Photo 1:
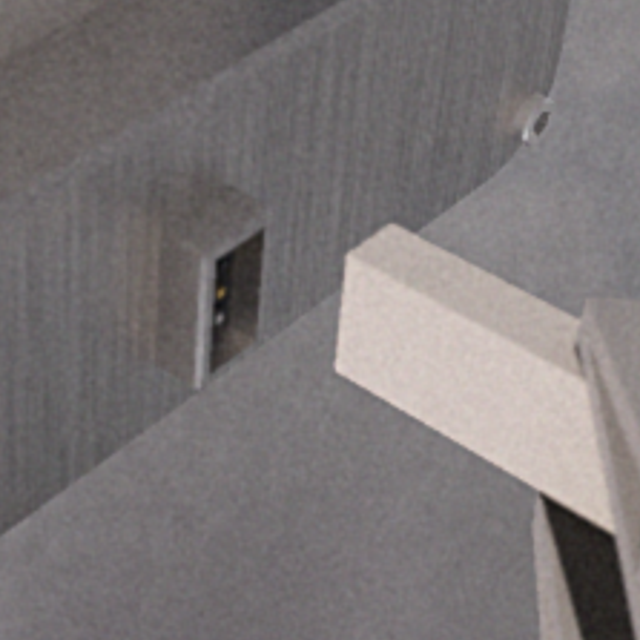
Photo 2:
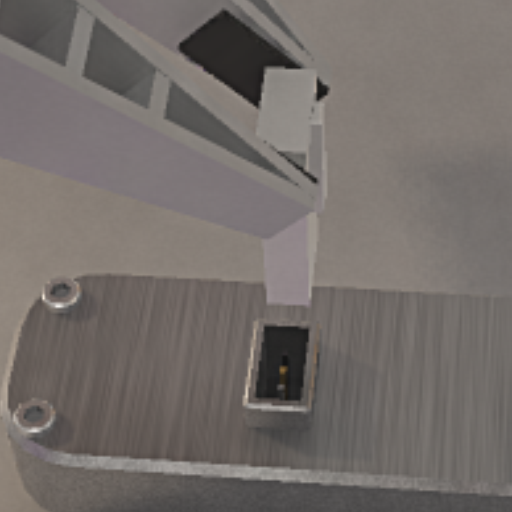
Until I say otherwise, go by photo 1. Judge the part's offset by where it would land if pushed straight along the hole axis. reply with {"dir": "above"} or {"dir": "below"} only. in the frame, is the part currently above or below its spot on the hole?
{"dir": "above"}
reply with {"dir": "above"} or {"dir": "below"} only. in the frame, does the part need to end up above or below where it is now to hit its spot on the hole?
{"dir": "below"}
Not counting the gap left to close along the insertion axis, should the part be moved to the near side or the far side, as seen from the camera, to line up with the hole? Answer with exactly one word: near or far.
far
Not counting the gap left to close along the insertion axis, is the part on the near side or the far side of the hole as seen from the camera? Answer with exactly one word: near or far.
near
